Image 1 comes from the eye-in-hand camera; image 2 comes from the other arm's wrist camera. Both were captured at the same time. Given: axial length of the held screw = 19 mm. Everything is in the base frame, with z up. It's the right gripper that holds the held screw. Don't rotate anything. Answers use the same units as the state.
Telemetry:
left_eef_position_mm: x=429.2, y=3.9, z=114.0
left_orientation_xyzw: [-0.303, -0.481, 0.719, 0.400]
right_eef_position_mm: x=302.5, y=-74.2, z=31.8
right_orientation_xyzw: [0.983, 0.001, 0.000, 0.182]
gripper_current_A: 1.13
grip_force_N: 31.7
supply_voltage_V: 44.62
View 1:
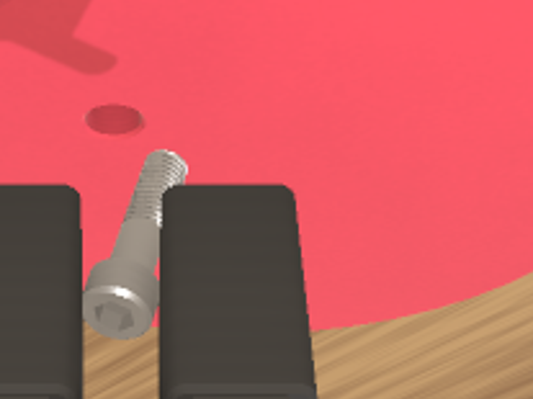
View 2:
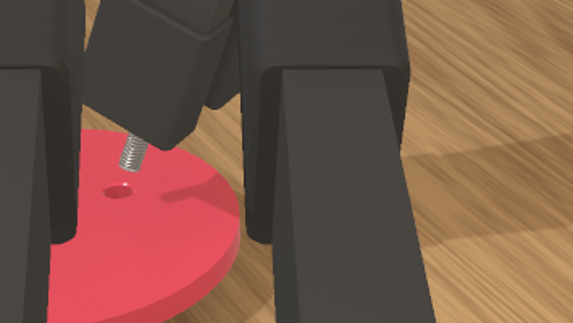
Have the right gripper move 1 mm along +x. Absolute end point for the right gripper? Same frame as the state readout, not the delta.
x=303.5, y=-74.2, z=31.8
